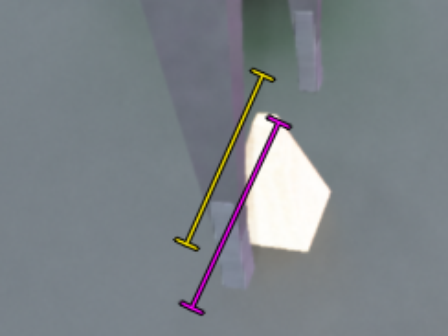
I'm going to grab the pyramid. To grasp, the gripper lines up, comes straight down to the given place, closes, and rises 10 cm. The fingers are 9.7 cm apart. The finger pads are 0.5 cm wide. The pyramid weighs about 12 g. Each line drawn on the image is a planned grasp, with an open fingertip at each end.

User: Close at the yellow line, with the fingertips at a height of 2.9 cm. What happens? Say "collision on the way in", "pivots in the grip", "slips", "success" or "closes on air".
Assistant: closes on air
